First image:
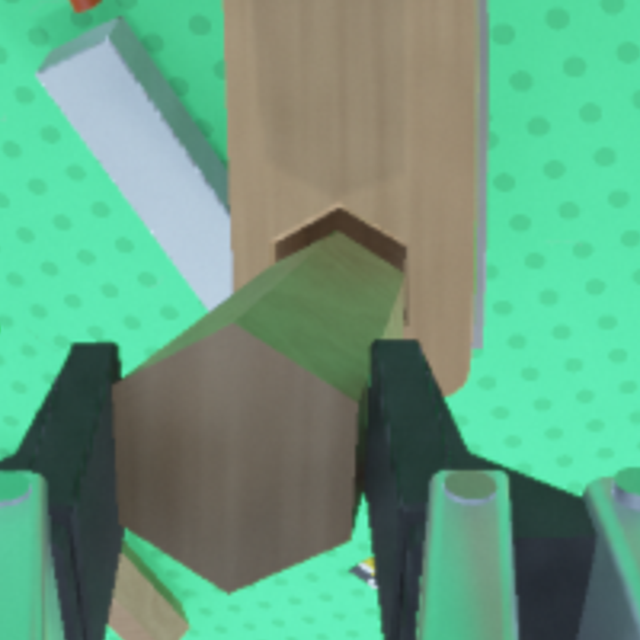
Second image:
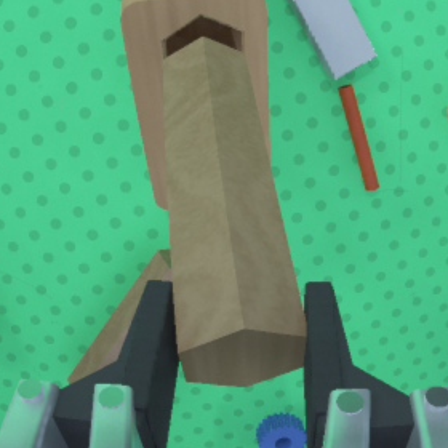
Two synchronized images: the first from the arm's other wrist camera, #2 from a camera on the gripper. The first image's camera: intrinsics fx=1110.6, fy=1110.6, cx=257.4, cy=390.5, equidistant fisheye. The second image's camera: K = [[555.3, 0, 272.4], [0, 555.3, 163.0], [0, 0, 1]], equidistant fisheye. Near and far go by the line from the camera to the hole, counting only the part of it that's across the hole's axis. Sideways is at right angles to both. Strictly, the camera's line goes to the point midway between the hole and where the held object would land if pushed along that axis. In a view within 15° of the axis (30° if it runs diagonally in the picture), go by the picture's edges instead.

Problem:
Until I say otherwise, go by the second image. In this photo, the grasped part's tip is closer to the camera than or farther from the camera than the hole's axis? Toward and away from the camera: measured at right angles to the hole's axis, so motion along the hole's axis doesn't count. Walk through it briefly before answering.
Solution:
The second image: tip at (204, 75), hole at (204, 56)
The first image: tip at (335, 309), hole at (339, 282)
Let g be the gap along the axis, d the offset away from the second image's camera, and s the offset to the right in the second image
s ≈ -1.2 mm
In the second image it looks 5.9 mm out along the axis: 0.48 g + 0.88 d + 0.01 s = 5.9
In the first image it looks 4.8 mm out along the axis: 0.28 g - 0.79 d + 0.55 s = 4.8
Solving: g = 15.1 mm, d = -1.5 mm
Final answer: closer

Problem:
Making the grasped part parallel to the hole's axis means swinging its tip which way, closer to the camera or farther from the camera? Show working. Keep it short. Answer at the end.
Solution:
If it were straight, the grasped part would be seen about 31° from end-on
It's seen about 36° from end-on
Its back end leans 36 - 31 = 5° farther from the camera, so its tip points closer to the camera
Final answer: farther

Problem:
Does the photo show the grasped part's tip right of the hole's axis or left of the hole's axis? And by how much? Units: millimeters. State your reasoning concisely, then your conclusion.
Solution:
Tip at (204, 75), hole at (204, 56)
Gap along the axis ≈ 15.2 mm
Pushed straight in, it lands at (200, 53)
Its miss has a component of 3.5 px left
Scale that way ≈ 2.91 px/mm
Offset = 3.5 / 2.91 = 1.2 mm
Final answer: 1.2 mm left

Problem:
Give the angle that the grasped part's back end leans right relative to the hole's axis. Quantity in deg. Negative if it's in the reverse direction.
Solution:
-2

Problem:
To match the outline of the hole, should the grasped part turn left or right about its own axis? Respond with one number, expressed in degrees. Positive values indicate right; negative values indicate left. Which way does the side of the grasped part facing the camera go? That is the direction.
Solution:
-2

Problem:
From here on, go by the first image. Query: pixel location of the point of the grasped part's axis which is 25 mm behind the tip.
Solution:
(318, 334)

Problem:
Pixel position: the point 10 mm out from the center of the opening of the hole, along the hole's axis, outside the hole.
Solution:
(331, 295)

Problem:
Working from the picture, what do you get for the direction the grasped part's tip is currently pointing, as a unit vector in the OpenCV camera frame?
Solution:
[0.18, -0.24, 0.96]

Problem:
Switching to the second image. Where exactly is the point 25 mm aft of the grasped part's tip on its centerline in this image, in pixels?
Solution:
(211, 127)

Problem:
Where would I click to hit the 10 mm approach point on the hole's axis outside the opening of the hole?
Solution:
(207, 71)

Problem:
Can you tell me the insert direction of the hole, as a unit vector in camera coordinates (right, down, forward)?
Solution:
[-0.20, -0.63, 0.75]

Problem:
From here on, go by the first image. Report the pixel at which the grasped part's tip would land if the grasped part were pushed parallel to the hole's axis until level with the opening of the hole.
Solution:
(345, 290)

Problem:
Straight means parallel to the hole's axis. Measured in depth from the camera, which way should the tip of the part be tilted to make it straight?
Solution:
Toward the camera

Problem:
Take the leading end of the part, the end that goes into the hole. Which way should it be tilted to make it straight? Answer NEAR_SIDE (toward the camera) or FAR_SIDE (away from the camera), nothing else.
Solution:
NEAR_SIDE
